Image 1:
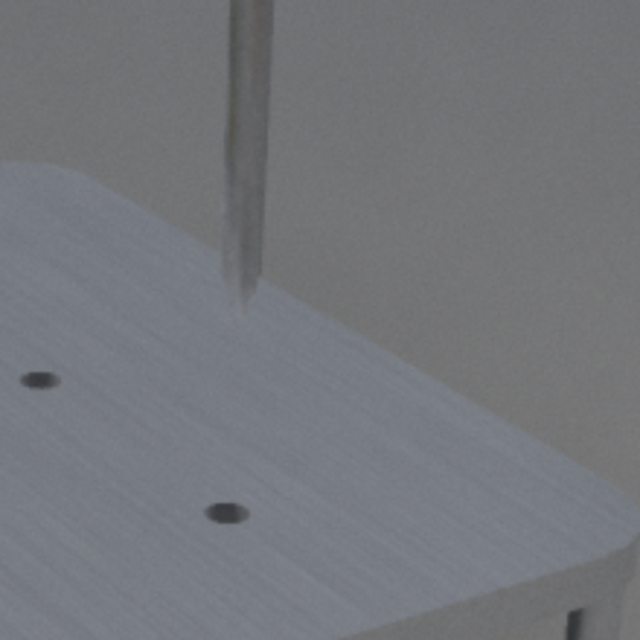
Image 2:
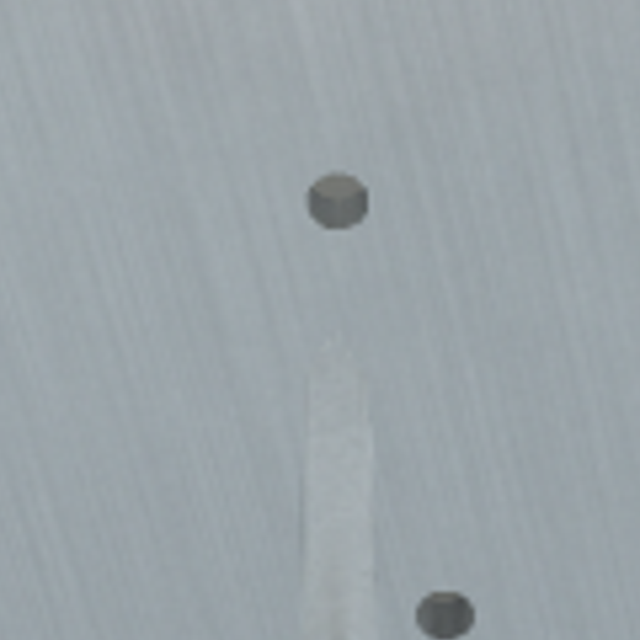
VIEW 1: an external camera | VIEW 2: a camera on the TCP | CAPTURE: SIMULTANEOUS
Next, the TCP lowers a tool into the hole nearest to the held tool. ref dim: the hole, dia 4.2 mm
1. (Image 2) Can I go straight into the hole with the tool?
Yes. It's lined up and straight, so push it straight in.
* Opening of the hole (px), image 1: [227, 513]
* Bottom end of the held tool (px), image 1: [238, 328]
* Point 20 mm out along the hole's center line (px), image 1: [236, 308]
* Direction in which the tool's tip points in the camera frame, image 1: [-0.06, 0.91, 0.41]
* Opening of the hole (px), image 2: [337, 202]
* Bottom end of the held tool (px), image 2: [335, 337]
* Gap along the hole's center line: 18.1 mm
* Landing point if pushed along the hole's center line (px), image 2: [335, 200]
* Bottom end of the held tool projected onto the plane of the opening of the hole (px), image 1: [229, 513]
